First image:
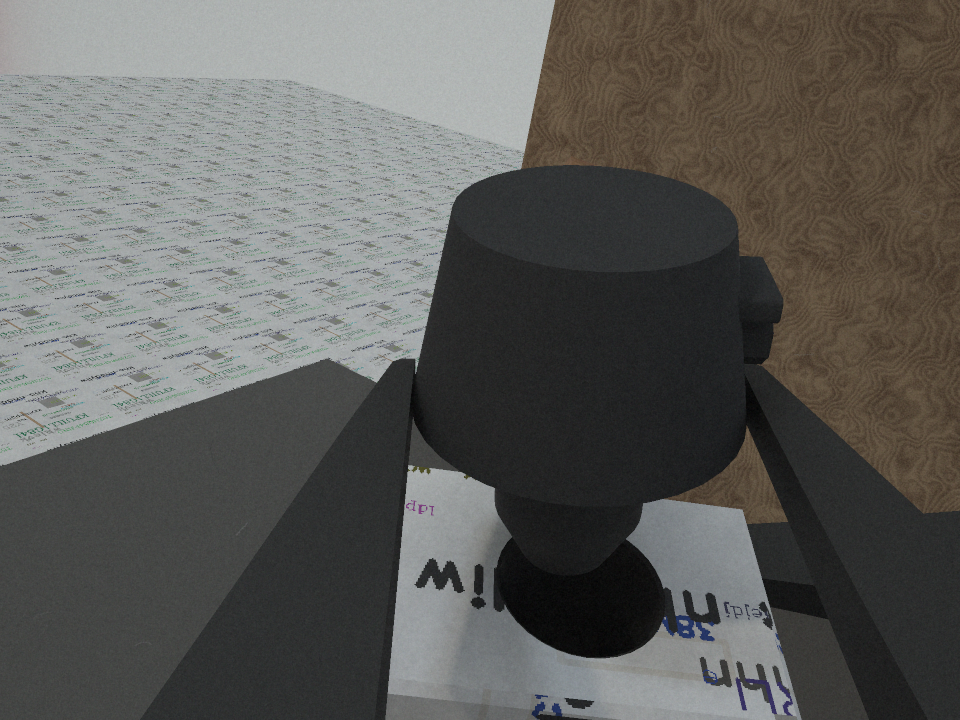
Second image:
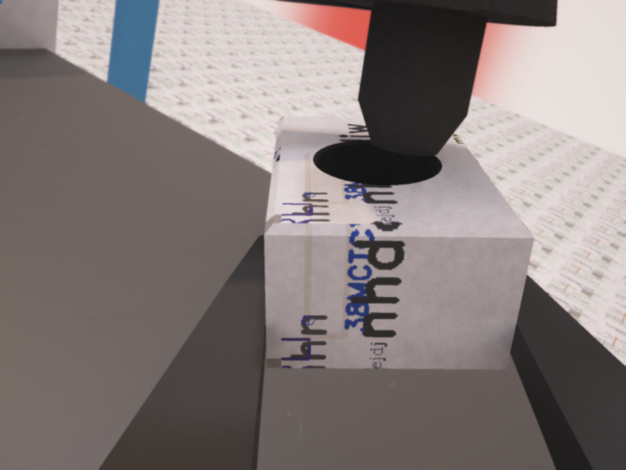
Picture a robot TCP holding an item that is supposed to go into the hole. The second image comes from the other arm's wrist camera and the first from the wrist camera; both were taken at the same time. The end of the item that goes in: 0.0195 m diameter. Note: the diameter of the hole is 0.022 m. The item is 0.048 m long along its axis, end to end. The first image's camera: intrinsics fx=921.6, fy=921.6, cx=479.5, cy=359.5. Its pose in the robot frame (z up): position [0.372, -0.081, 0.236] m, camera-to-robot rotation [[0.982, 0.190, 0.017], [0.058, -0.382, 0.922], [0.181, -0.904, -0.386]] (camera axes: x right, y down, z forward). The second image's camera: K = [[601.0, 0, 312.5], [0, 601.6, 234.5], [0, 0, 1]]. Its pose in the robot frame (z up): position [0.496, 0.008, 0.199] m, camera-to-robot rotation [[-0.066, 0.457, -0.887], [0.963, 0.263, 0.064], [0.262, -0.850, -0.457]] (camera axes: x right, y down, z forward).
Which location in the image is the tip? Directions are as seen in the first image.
(564, 544)
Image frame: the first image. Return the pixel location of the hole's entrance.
(581, 583)
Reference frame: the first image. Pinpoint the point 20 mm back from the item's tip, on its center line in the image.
(574, 424)
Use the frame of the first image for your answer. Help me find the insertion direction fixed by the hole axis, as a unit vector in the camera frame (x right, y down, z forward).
[-0.16, 0.78, 0.60]
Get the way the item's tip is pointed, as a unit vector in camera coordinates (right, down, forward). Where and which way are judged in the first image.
[-0.02, 0.86, 0.51]
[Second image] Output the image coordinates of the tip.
(404, 148)
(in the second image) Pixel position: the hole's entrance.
(377, 160)
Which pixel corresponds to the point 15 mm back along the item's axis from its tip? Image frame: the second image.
(419, 63)
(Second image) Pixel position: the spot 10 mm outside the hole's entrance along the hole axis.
(381, 105)
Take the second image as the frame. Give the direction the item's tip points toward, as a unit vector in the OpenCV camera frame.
[-0.13, 0.94, 0.32]
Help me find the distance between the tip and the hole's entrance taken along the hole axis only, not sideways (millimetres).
1.6
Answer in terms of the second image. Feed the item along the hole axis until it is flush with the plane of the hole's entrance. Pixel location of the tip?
(403, 156)
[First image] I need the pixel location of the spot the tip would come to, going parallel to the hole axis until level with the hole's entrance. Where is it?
(561, 551)
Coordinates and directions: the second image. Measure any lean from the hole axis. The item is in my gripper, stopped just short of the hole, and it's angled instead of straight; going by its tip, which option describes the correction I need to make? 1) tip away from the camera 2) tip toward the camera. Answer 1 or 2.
1
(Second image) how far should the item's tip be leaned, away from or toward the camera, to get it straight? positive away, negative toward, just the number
+9°
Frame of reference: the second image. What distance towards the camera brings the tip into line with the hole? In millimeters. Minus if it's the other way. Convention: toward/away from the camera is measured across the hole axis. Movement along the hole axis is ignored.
3.2
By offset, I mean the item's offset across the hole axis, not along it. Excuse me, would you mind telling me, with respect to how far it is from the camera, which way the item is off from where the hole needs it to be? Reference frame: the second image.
Too far from the camera
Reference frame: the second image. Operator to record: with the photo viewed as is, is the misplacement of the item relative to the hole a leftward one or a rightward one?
Rightward
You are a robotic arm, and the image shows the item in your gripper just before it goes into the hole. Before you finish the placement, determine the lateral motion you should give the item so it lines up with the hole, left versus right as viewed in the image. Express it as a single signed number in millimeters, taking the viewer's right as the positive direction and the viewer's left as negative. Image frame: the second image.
-4.7 mm
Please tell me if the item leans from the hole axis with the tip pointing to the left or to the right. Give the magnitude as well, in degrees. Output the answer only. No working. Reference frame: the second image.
5 degrees left
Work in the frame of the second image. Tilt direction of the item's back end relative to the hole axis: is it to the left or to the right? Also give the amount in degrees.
5 degrees right
